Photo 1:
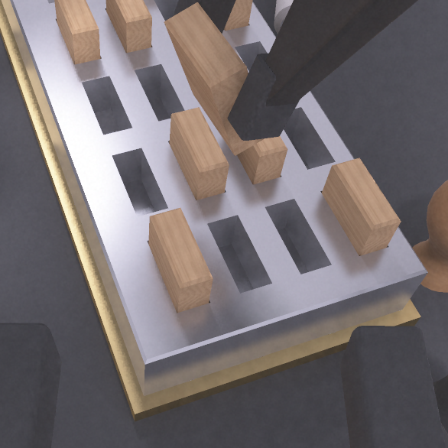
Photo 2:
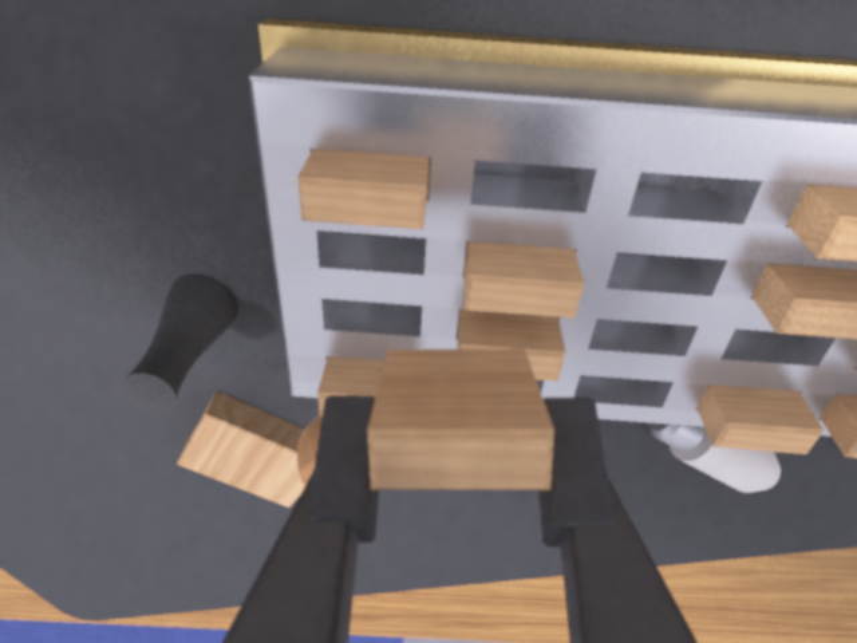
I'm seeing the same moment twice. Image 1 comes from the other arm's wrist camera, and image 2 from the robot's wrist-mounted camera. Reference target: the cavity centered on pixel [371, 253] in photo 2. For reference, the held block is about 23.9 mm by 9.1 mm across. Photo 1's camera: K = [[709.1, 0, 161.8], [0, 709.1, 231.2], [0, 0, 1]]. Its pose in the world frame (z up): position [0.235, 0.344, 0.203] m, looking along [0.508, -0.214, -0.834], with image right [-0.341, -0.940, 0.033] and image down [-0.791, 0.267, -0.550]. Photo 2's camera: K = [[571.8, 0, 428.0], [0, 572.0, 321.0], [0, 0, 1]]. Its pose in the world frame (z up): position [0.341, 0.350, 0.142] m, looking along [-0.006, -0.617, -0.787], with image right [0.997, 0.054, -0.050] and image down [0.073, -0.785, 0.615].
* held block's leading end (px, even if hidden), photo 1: (229, 117)
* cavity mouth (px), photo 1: (238, 252)
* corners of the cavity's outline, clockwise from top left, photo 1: (207, 223), (237, 214), (272, 283), (240, 293)
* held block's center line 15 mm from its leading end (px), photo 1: (216, 81)
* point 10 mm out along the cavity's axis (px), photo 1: (243, 233)
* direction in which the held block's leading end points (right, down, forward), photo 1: [0.28, 0.43, 0.86]
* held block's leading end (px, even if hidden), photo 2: (456, 370)
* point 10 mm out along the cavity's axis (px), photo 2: (365, 277)
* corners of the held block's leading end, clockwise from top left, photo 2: (393, 352), (518, 351), (517, 389), (395, 389)
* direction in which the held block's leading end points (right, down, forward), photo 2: [0.03, -0.32, 0.95]
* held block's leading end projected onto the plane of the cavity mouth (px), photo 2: (458, 263)
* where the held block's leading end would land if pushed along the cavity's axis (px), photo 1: (215, 198)
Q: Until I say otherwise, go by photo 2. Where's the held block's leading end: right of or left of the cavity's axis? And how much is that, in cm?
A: 1.99 cm right
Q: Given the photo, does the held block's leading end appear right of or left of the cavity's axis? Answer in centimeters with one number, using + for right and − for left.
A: 1.99
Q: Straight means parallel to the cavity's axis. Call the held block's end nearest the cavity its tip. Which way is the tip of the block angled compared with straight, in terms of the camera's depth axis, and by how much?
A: Away from the camera, 19°
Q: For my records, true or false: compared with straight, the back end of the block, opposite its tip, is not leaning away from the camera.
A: True
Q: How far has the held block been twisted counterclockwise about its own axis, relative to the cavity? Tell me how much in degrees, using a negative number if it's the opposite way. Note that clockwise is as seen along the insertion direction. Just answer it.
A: 5
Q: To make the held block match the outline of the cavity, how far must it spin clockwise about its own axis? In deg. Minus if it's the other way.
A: 5
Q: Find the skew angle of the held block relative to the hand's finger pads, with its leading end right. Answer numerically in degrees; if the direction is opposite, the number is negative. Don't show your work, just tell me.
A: -1
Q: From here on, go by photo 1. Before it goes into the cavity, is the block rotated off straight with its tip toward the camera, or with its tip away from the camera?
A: It's rotated with its tip away from the camera.
